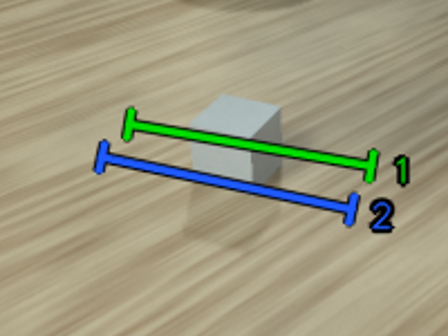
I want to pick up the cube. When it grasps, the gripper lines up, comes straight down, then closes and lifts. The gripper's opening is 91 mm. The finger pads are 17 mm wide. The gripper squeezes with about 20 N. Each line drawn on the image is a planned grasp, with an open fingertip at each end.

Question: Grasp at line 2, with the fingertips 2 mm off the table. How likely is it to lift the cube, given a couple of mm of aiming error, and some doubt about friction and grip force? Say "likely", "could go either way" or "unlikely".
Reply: likely
